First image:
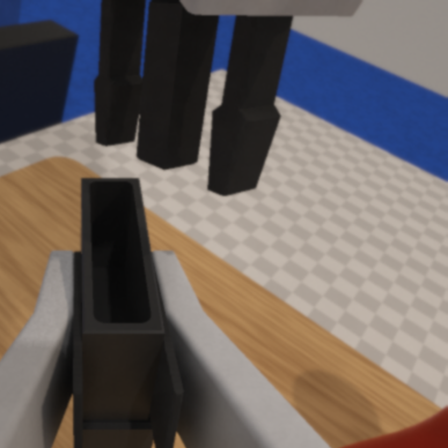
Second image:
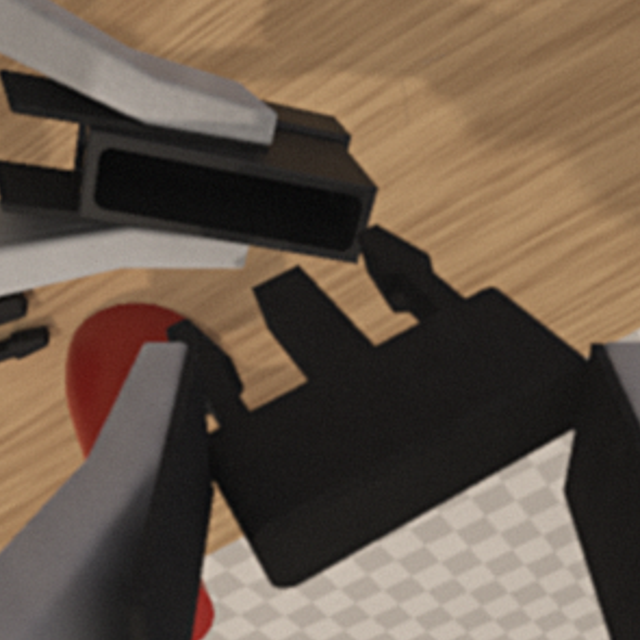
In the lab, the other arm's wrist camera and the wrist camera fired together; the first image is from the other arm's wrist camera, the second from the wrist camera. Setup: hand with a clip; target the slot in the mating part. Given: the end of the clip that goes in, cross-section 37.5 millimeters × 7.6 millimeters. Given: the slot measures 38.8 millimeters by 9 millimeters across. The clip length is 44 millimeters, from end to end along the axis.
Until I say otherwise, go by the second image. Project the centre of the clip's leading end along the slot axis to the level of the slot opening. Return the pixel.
(269, 265)
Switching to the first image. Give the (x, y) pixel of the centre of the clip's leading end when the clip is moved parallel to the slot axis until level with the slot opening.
(158, 215)
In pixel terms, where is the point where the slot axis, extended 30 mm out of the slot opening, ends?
(127, 74)
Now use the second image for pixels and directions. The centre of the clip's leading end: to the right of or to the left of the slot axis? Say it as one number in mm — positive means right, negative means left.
1.9
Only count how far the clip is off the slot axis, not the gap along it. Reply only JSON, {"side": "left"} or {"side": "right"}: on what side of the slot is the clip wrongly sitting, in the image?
{"side": "right"}
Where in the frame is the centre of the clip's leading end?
(281, 295)
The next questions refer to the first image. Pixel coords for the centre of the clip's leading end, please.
(166, 162)
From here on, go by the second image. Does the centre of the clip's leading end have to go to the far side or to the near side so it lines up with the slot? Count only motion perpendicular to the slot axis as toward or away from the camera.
near side
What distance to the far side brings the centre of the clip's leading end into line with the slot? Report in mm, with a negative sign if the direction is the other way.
-11.2
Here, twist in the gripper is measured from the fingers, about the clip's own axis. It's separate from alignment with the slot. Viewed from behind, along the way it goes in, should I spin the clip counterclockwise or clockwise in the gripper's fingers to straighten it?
clockwise
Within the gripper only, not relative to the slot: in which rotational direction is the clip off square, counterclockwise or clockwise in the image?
Counterclockwise
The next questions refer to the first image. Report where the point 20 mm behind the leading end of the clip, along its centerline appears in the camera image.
(180, 35)
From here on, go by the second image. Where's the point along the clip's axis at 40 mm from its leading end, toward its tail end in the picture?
(419, 457)
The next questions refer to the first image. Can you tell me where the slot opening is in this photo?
(115, 241)
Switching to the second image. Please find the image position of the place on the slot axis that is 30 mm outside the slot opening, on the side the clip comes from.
(260, 281)
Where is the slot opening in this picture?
(232, 202)
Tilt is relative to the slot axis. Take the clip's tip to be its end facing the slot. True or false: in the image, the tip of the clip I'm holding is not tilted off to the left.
False
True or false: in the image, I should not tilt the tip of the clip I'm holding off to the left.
True
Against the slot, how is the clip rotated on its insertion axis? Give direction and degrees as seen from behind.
Anticlockwise 32°
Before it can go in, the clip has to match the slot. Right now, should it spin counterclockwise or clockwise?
clockwise
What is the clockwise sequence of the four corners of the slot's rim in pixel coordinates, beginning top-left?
(100, 145), (365, 197), (350, 253), (91, 207)
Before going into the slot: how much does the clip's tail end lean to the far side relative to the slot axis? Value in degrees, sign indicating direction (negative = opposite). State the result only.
8
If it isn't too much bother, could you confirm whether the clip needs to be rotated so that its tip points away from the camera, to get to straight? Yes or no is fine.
Yes
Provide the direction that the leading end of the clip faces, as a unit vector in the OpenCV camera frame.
[-0.43, -0.53, 0.74]
